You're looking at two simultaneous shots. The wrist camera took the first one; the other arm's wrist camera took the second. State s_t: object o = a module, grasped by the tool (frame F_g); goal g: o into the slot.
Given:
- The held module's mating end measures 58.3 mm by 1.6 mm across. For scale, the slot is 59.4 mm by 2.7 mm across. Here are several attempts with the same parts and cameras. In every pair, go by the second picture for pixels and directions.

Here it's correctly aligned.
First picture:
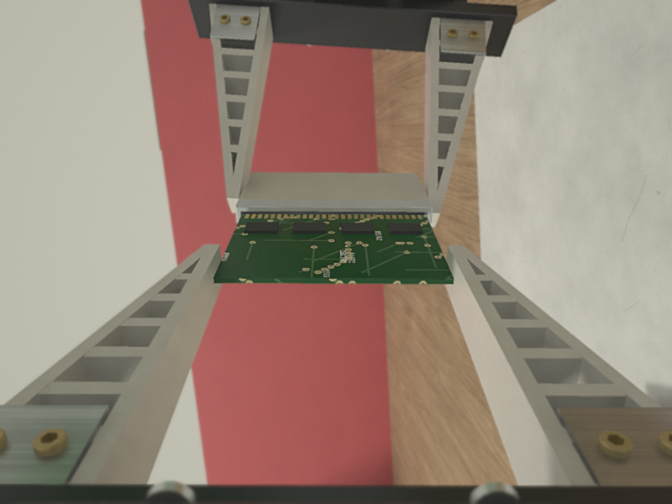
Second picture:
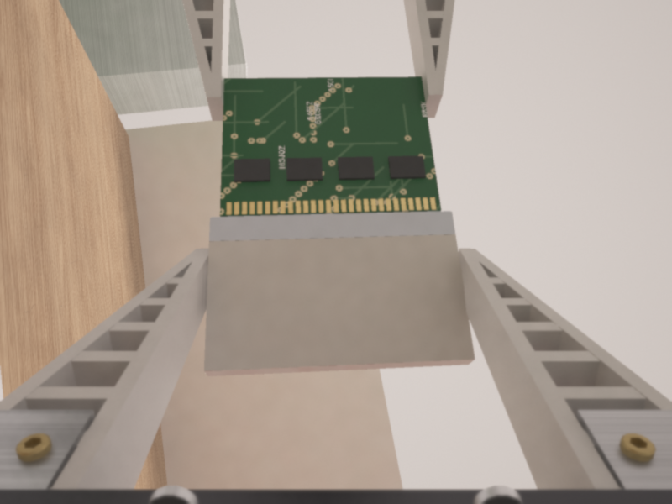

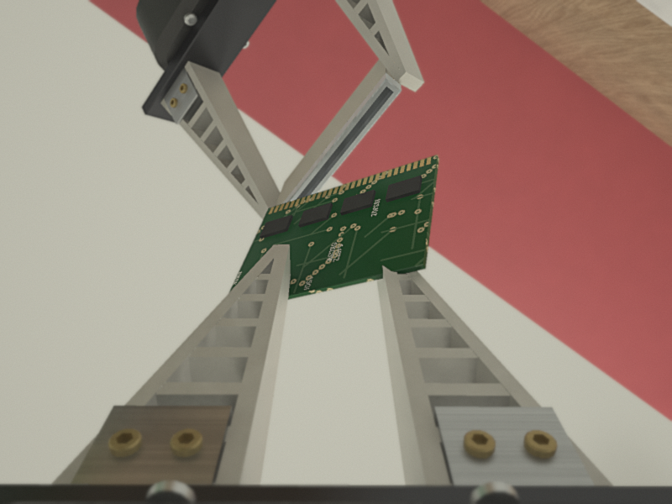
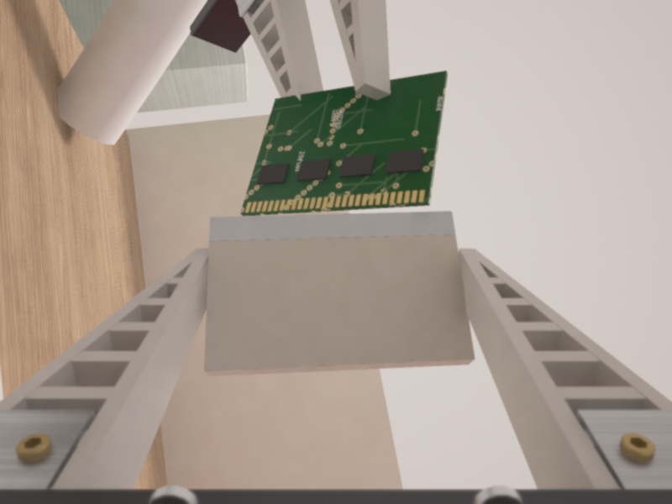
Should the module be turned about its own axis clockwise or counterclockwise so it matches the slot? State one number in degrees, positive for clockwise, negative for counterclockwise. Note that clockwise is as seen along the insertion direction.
-27
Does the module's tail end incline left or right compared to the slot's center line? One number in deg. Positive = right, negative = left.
+14
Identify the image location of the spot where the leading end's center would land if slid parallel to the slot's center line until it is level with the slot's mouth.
(328,230)
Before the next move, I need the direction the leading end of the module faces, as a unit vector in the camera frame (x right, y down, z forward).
[-0.19, 0.89, -0.43]

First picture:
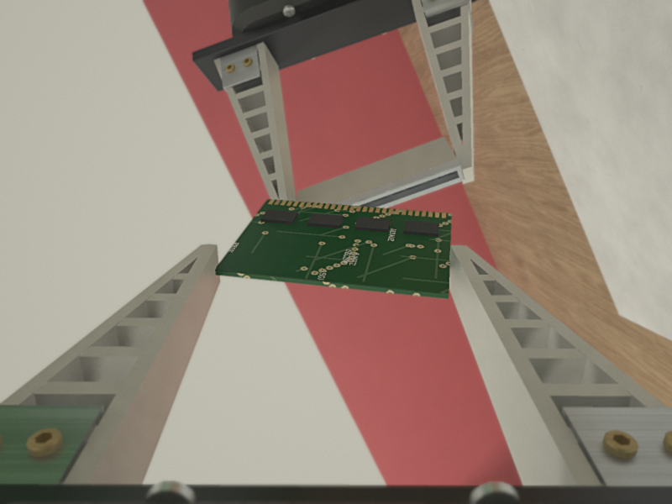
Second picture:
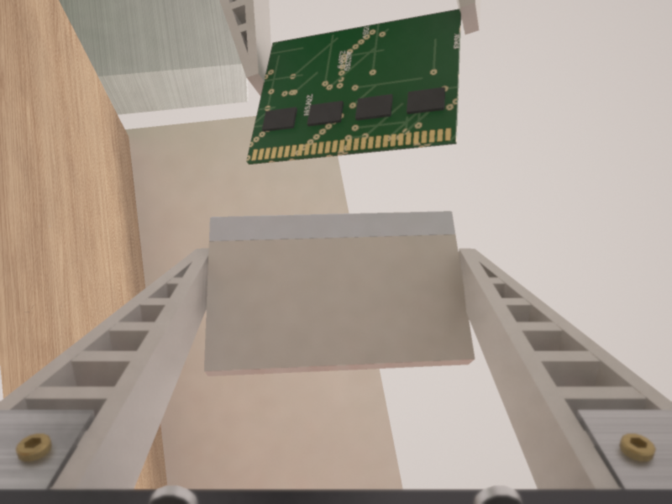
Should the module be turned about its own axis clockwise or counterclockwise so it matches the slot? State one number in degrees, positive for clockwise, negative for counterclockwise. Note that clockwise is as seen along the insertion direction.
-22
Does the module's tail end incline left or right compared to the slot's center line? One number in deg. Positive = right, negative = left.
+10
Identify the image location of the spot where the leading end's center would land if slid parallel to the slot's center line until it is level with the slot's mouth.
(348,206)
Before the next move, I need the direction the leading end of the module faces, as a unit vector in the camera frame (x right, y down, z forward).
[-0.12, 0.90, -0.42]

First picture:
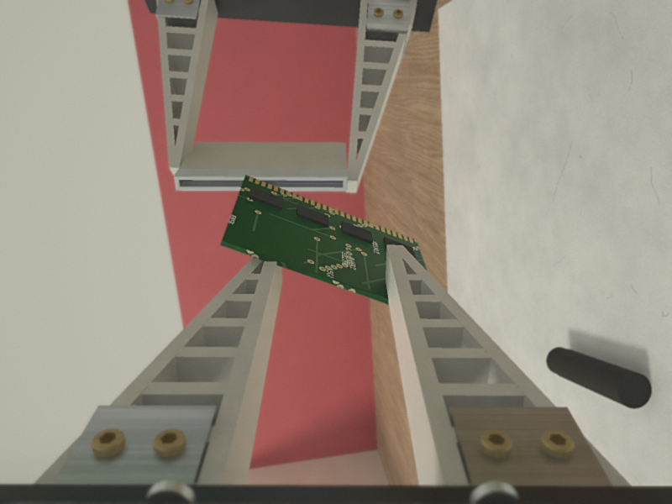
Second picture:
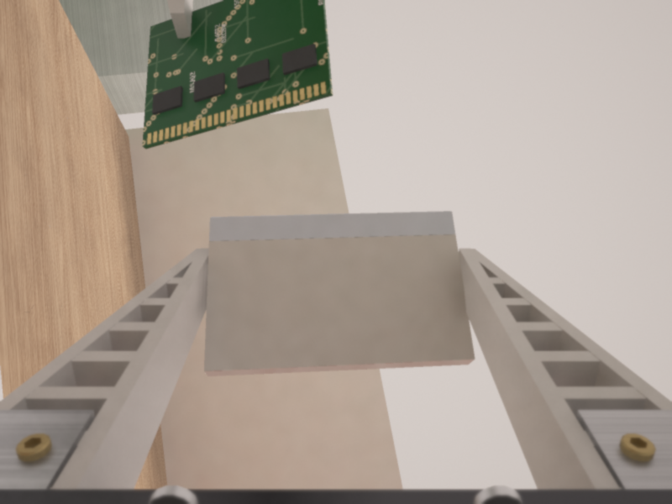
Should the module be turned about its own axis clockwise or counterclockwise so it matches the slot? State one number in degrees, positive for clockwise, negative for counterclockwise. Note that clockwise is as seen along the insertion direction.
-23
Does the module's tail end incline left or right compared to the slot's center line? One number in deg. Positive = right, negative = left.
-1
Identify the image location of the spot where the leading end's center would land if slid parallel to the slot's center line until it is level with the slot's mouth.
(230,216)
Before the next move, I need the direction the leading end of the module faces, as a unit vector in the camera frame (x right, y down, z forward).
[0.07, 0.92, -0.38]
